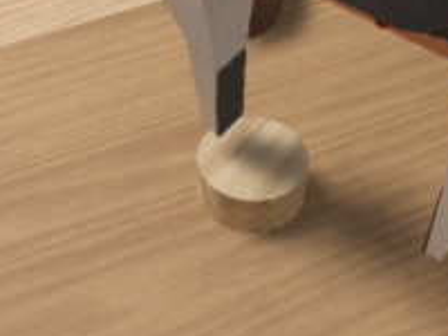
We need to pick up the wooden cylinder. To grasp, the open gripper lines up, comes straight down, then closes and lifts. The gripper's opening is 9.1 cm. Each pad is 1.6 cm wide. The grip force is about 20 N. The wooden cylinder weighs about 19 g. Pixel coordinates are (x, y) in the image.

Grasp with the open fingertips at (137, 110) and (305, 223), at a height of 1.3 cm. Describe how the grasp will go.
It's held firmly, and lifts cleanly.
